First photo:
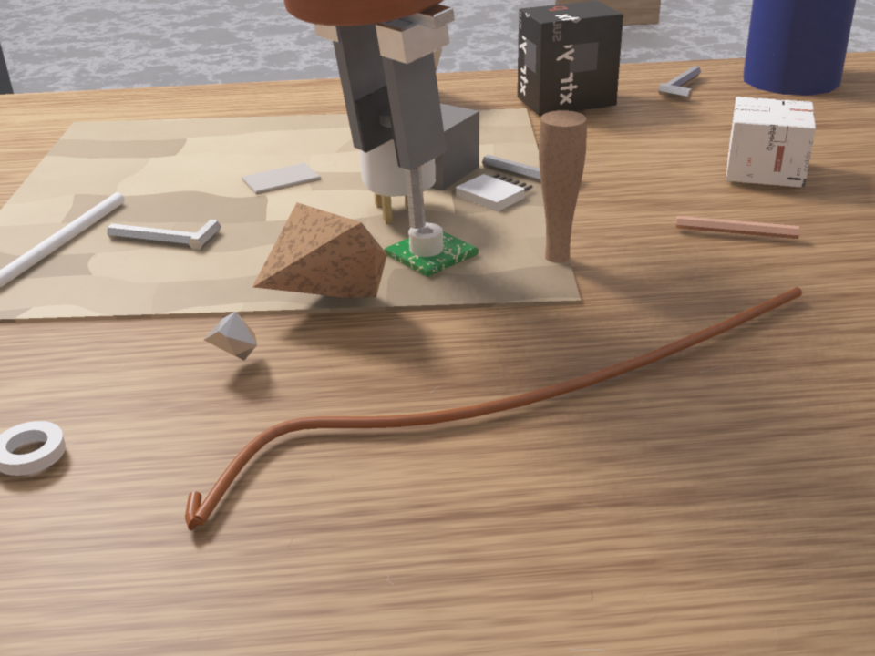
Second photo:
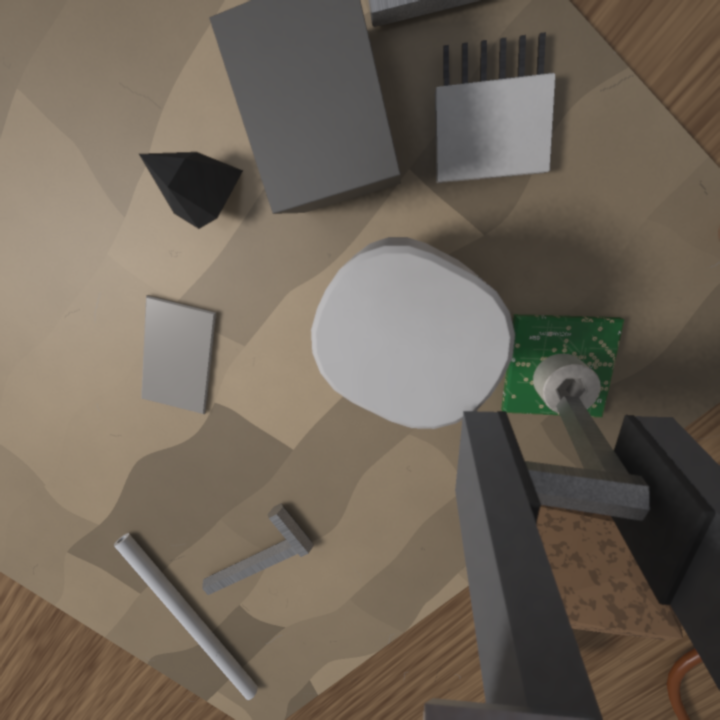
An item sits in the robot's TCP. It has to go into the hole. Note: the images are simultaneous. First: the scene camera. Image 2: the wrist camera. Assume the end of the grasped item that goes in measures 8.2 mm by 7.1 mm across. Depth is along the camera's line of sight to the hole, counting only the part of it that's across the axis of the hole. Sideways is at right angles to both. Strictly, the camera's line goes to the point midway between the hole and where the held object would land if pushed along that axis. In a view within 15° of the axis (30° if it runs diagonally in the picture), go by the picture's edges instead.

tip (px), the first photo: (417, 227)
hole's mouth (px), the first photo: (425, 230)
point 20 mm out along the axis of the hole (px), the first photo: (424, 193)
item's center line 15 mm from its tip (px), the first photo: (415, 197)
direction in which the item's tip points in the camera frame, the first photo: [0.07, 0.94, 0.33]
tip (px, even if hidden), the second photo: (569, 406)
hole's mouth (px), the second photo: (571, 390)
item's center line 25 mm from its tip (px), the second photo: (586, 437)
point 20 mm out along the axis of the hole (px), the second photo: (599, 420)
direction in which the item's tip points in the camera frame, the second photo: [0.29, -0.22, 0.93]
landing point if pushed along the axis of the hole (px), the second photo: (566, 402)
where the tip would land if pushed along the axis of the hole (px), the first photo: (418, 232)
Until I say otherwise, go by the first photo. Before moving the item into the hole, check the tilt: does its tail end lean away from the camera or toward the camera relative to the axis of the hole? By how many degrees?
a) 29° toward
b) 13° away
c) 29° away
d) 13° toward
b
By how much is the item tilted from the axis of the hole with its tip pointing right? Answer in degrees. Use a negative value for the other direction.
2
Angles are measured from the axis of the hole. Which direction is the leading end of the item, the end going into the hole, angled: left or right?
right
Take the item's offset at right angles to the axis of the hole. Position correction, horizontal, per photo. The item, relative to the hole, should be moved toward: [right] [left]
Right
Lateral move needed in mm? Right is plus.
3.9 mm
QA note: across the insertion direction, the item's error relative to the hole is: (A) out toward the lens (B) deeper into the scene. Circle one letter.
A
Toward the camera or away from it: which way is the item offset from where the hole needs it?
Toward
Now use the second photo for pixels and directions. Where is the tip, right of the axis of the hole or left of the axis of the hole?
left
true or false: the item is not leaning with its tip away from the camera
false
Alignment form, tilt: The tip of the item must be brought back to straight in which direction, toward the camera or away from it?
The tip must be brought back 13° toward the camera.
